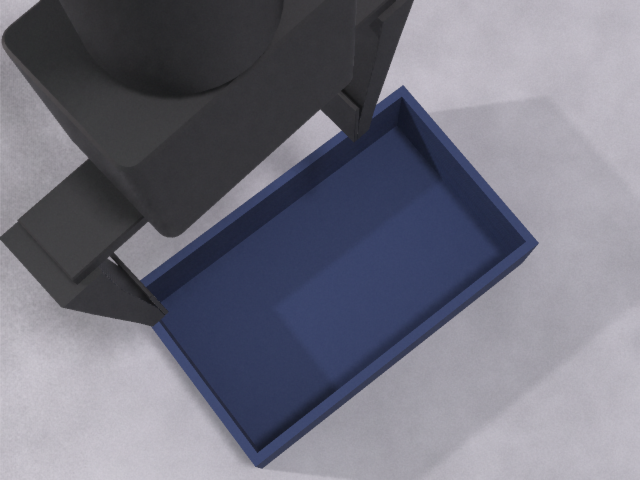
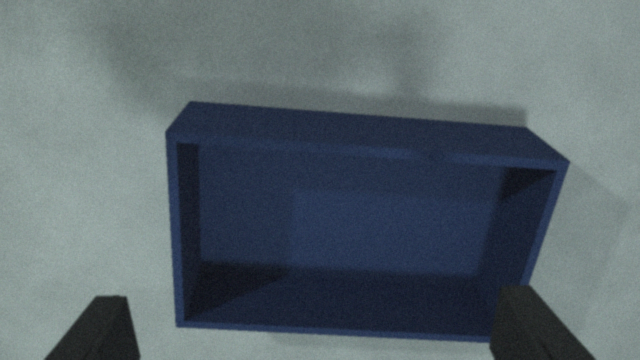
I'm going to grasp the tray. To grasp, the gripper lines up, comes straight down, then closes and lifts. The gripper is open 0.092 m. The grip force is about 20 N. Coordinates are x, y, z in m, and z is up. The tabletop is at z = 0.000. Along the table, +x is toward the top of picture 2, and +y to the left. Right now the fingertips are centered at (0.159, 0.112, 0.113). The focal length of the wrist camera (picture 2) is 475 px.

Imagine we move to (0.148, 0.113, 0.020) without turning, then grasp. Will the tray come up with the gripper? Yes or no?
No

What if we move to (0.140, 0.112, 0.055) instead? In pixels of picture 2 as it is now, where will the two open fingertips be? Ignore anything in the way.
(193, 257) and (432, 251)

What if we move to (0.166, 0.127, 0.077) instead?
(122, 230) and (411, 223)

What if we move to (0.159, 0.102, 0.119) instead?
(170, 342) and (543, 332)

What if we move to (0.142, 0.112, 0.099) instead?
(160, 336) and (467, 328)

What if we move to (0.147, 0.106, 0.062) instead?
(203, 251) and (456, 245)
